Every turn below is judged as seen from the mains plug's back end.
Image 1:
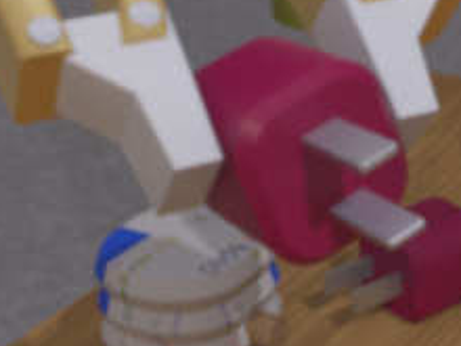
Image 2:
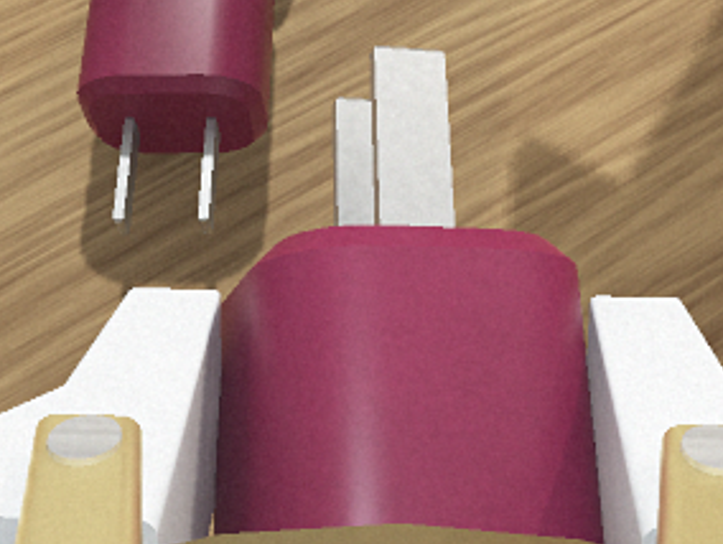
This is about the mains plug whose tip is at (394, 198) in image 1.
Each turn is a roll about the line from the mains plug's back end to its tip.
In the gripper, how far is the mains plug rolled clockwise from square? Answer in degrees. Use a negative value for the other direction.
17
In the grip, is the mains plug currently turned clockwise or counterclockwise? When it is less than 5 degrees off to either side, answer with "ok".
clockwise
